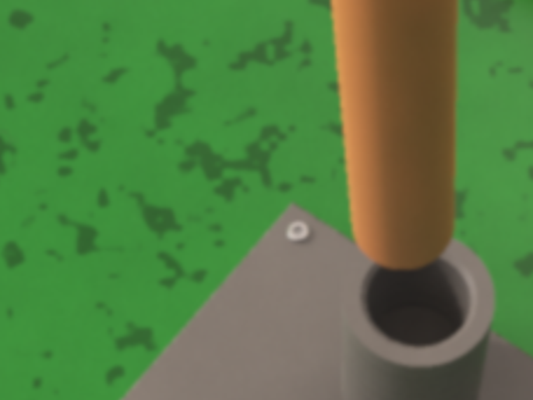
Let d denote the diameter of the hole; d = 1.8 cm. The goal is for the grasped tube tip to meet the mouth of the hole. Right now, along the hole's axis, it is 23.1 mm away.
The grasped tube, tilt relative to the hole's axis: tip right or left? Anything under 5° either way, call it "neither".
neither

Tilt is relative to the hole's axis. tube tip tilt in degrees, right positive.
2.9

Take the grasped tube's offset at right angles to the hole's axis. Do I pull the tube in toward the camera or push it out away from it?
Pull it in toward the camera, 0.9 mm.

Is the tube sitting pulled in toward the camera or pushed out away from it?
Pushed out away from the camera, 0.9 mm.

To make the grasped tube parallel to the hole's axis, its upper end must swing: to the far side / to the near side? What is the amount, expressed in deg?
Far side, 1.5°

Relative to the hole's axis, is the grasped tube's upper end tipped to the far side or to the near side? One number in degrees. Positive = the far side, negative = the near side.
-1.5

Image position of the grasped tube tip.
[403, 224]

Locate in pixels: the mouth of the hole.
[418, 296]

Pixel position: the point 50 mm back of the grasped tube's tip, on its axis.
[397, 49]

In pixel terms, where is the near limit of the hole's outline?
[415, 344]

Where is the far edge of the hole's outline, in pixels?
[422, 250]

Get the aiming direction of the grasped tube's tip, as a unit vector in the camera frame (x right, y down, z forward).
[0.03, 0.50, 0.87]

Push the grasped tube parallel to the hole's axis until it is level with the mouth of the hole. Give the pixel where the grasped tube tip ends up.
[398, 290]

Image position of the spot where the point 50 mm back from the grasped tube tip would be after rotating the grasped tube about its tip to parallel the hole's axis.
[416, 43]
